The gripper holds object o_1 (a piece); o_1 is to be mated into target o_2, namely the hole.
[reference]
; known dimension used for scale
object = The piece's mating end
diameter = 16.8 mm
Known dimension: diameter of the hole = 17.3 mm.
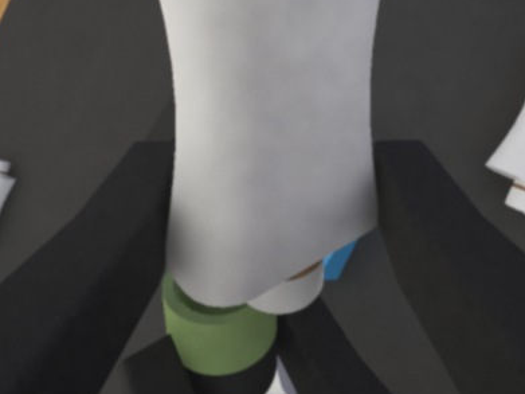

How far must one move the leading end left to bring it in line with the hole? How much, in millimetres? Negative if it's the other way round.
+12

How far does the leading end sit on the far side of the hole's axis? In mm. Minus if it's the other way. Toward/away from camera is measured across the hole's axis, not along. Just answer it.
-7

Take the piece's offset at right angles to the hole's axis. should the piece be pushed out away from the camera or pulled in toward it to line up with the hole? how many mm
pushed out away from the camera, 7 mm
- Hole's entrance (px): (220, 278)
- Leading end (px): (278, 280)
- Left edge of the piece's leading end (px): (236, 282)
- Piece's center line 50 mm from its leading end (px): (277, 20)
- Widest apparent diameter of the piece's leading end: 84 px
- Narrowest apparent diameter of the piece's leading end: 62 px
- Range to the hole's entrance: 10.6 cm
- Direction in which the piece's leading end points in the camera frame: [0.00, 0.94, 0.34]
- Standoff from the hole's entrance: 5 mm
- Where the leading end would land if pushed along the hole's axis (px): (278, 300)
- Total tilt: 0.0°
